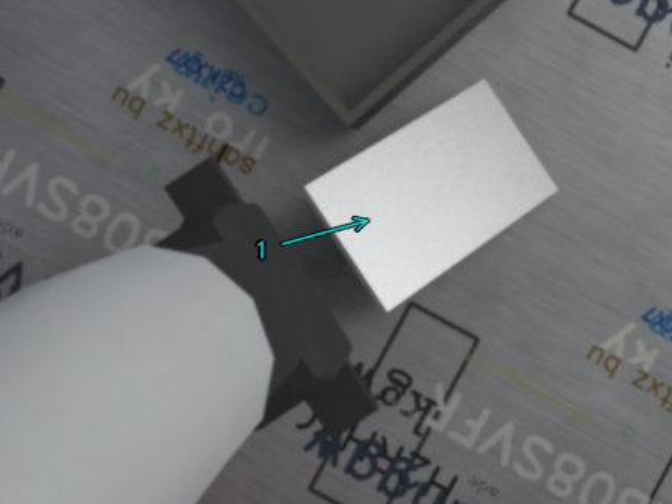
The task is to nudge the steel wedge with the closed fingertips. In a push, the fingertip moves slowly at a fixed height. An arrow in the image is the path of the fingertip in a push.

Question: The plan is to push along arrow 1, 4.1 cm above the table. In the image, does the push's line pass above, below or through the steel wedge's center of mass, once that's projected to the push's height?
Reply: Through it

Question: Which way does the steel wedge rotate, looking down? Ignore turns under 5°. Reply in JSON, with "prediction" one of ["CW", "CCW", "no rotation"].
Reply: {"prediction": "no rotation"}
